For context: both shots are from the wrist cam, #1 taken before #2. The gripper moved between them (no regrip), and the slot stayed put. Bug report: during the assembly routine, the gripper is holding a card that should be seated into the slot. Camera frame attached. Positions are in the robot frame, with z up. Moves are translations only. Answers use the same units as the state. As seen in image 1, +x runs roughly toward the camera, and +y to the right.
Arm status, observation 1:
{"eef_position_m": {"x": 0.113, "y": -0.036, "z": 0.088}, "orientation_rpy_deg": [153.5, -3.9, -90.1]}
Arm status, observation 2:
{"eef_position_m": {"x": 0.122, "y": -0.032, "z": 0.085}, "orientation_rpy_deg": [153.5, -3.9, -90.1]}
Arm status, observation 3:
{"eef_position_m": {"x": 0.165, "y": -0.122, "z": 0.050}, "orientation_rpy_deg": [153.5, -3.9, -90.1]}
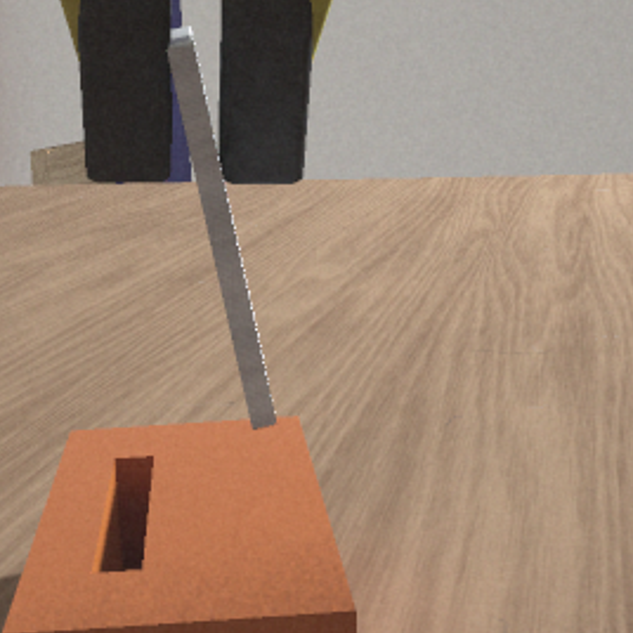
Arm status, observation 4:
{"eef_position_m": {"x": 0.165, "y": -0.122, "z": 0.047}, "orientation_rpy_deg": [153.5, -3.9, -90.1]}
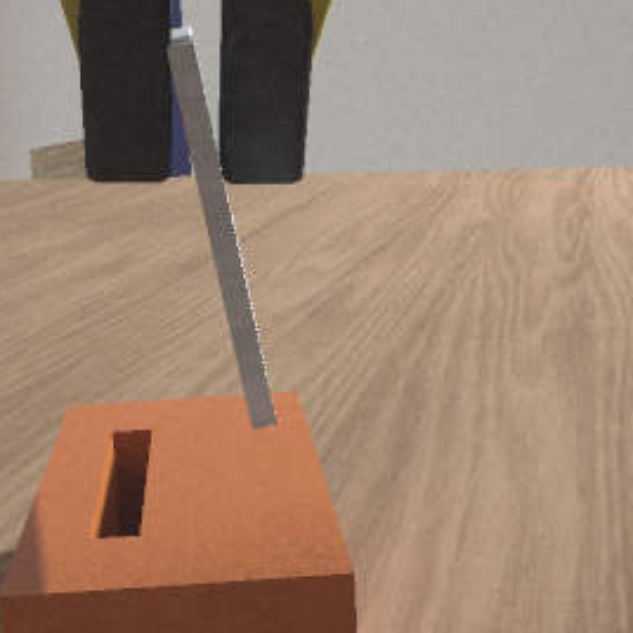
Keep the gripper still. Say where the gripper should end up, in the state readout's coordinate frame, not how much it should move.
{"x": 0.165, "y": -0.122, "z": 0.047}
